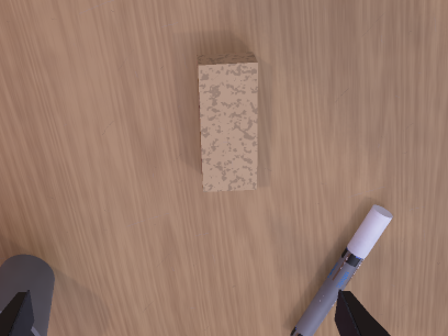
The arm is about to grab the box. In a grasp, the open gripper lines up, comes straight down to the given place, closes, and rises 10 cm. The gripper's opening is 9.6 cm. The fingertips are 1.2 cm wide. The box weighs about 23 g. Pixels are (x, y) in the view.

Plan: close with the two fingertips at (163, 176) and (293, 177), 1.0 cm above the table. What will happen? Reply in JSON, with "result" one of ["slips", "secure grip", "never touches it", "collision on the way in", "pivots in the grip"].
{"result": "secure grip"}
